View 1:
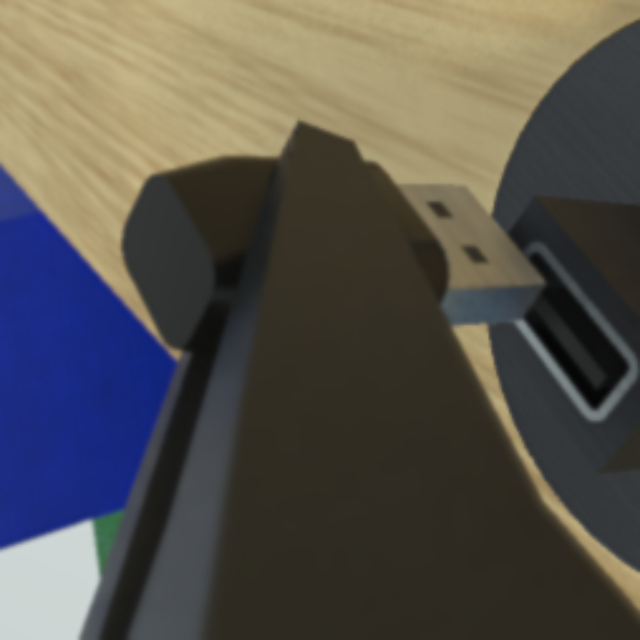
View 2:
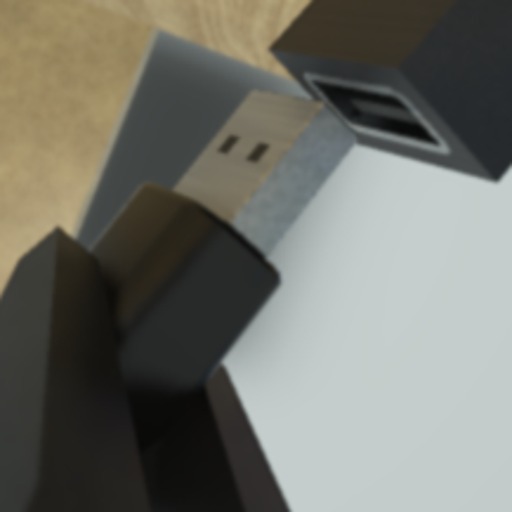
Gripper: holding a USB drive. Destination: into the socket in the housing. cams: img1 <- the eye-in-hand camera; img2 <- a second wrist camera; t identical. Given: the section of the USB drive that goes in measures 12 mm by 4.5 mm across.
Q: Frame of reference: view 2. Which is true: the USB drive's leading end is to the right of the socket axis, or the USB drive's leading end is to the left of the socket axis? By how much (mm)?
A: left, 4 mm
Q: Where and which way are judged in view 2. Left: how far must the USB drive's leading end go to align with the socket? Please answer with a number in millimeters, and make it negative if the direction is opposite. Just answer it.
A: -4
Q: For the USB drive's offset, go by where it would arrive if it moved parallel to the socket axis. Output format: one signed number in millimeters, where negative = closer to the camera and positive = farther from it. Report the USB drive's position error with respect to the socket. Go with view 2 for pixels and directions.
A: 8
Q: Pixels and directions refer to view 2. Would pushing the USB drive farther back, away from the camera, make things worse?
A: Yes
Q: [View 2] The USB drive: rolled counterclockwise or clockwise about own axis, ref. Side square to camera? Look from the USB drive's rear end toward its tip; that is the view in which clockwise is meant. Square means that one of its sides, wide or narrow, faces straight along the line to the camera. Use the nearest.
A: clockwise
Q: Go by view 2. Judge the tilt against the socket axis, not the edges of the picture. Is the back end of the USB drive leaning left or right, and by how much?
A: Right, 3°
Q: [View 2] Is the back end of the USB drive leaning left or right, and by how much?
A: Right, 3°
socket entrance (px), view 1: (564, 328)
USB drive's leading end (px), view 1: (492, 250)
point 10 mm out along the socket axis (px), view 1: (477, 328)
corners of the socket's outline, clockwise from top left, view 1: (536, 247), (633, 367), (594, 414), (503, 293)
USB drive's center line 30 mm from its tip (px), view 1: (193, 258)
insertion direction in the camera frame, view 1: [0.80, 0.14, 0.59]
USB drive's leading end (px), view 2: (304, 111)
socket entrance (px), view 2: (372, 111)
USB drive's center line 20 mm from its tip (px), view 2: (150, 307)
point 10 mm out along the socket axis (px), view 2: (284, 212)
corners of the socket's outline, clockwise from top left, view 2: (309, 78), (399, 95), (444, 147), (350, 124)
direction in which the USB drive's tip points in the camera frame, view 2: [0.63, -0.77, 0.14]
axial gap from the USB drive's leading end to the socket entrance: 1 mm
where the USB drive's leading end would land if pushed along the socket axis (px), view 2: (315, 98)
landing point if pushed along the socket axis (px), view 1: (503, 251)
